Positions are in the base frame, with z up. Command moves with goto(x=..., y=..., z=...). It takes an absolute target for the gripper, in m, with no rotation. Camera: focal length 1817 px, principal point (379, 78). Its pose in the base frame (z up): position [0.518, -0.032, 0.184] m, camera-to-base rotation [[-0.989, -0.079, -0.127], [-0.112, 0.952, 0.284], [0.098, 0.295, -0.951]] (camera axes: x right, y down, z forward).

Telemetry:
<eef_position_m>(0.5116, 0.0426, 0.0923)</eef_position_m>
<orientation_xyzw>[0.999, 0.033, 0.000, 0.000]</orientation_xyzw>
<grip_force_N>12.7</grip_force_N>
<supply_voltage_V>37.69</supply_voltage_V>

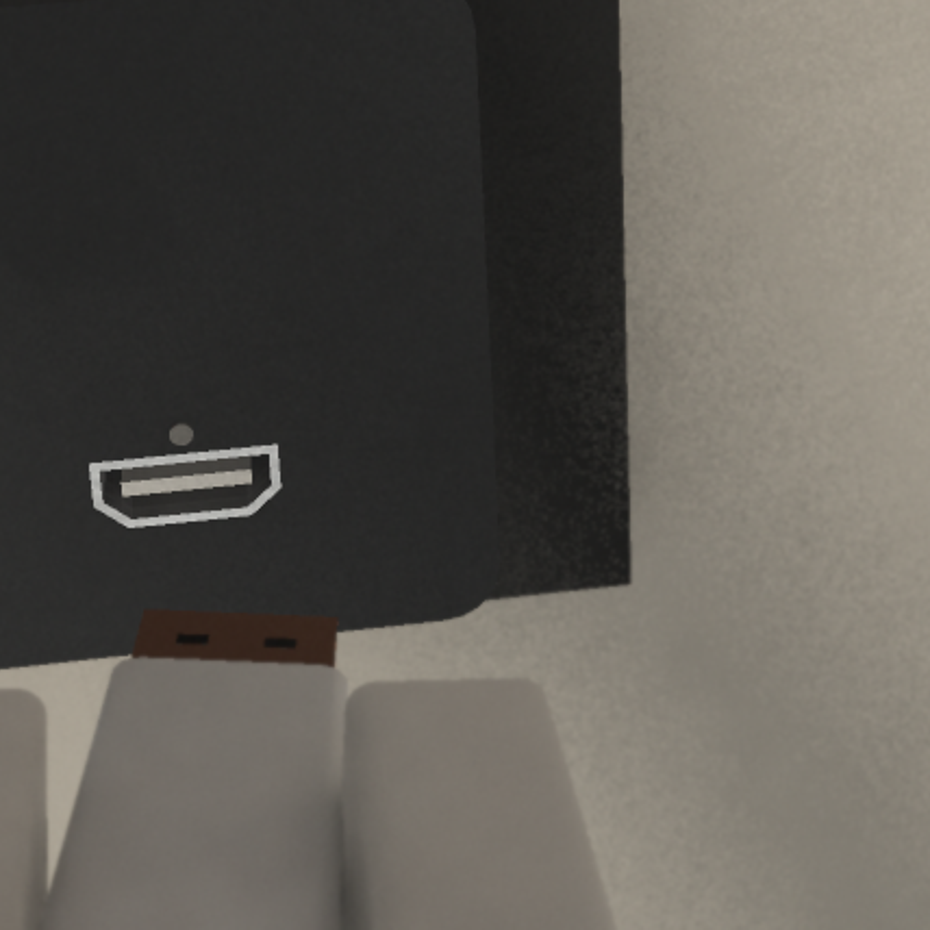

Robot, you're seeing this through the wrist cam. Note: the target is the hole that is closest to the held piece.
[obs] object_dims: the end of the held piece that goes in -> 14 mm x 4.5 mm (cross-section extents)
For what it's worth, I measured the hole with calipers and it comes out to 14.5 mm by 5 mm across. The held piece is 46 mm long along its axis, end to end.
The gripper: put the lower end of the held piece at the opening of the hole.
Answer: goto(x=0.5154, y=0.0446, z=0.0674)
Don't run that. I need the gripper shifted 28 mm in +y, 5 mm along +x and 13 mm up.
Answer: goto(x=0.5166, y=0.0706, z=0.1053)
